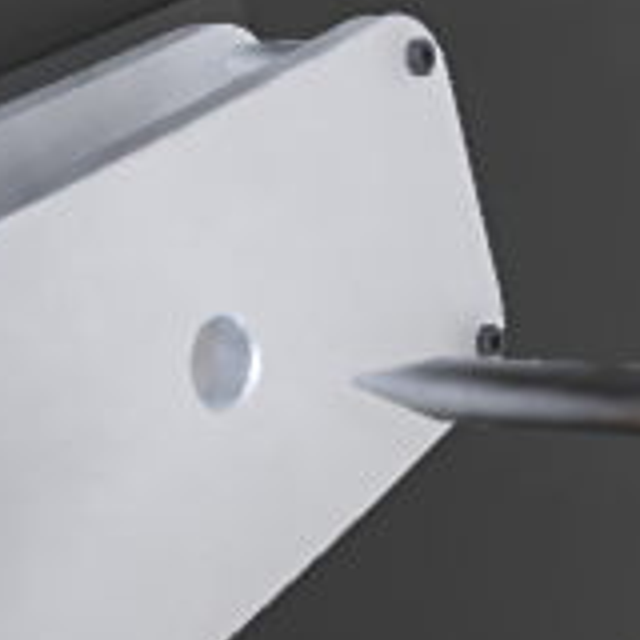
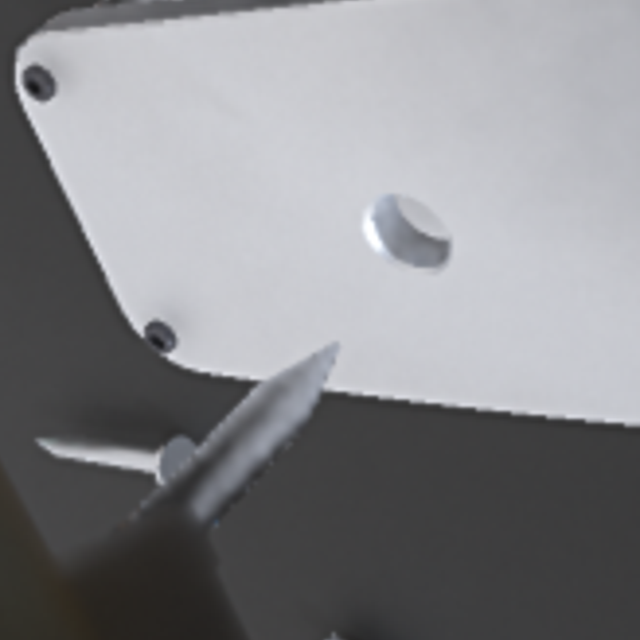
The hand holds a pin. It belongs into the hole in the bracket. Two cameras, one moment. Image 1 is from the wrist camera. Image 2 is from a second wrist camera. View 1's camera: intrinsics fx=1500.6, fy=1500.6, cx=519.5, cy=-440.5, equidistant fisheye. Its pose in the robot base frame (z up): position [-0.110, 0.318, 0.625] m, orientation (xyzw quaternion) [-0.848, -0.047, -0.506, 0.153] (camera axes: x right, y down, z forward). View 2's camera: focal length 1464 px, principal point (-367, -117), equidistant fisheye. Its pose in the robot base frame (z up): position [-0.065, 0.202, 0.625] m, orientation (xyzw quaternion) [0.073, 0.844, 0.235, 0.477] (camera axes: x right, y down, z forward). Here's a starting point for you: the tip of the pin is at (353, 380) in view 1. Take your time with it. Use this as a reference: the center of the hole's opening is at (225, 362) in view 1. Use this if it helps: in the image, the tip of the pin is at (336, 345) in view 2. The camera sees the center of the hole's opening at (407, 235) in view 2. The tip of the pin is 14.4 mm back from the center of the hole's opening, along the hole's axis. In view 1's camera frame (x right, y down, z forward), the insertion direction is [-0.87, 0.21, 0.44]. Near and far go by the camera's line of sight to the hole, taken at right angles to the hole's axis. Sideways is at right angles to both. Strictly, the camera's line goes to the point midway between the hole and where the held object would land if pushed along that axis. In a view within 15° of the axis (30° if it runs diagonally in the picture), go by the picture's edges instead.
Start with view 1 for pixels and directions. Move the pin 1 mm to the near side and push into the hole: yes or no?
No. That move goes the wrong way. Shift the pin 1 mm to the far side. Then guide it straight in.
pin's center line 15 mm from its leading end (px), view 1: (521, 394)
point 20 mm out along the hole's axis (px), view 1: (421, 382)
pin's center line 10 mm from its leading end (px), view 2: (266, 422)
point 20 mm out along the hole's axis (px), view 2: (286, 382)
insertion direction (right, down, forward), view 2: [0.77, -0.47, 0.43]
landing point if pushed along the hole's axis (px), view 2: (420, 239)
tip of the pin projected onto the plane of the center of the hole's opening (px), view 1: (215, 364)
